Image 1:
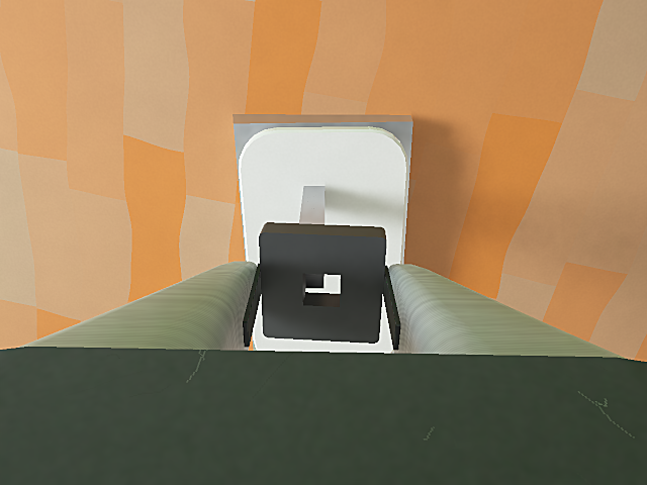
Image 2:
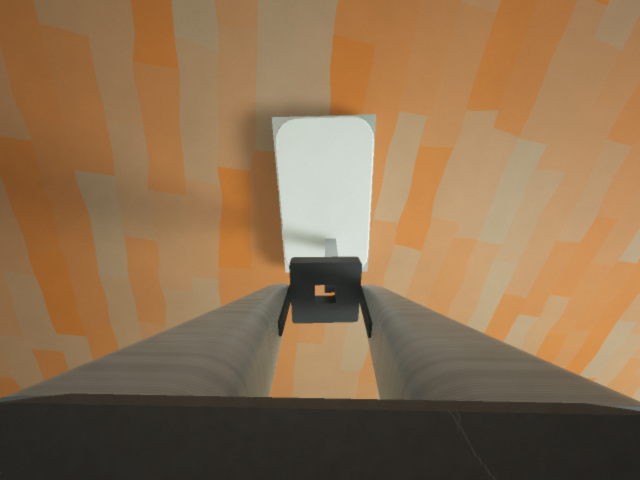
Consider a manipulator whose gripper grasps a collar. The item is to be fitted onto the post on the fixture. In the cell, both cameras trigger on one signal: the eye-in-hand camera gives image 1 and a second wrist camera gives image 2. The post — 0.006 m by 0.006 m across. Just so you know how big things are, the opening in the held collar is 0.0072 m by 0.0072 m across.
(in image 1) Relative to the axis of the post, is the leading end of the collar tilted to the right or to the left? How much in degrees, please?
right, 3°

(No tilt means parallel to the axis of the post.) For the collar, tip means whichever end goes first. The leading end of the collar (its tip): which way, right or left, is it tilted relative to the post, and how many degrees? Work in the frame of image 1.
Right, 3°

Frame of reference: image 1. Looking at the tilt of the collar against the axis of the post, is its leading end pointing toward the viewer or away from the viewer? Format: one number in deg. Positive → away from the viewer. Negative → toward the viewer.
0

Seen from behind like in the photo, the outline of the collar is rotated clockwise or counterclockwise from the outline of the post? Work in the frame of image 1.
clockwise

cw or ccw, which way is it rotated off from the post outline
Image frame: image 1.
cw
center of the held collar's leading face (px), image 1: (323, 277)
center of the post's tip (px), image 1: (309, 275)
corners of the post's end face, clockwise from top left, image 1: (294, 262), (323, 262), (324, 288), (295, 288)
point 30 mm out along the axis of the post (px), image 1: (302, 372)
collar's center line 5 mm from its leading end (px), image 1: (321, 290)
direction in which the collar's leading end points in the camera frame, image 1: [0.07, -0.44, 0.90]
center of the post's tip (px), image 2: (332, 285)
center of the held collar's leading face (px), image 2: (324, 286)
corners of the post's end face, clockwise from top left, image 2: (324, 278), (341, 278), (340, 292), (324, 292)
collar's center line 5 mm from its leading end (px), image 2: (325, 294)
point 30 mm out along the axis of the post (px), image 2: (335, 347)
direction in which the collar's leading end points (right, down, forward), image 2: [-0.04, -0.36, 0.93]
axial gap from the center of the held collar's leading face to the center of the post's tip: 1 mm
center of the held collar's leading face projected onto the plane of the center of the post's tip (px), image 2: (324, 285)
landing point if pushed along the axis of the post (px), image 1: (323, 275)

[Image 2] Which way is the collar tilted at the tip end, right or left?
Left
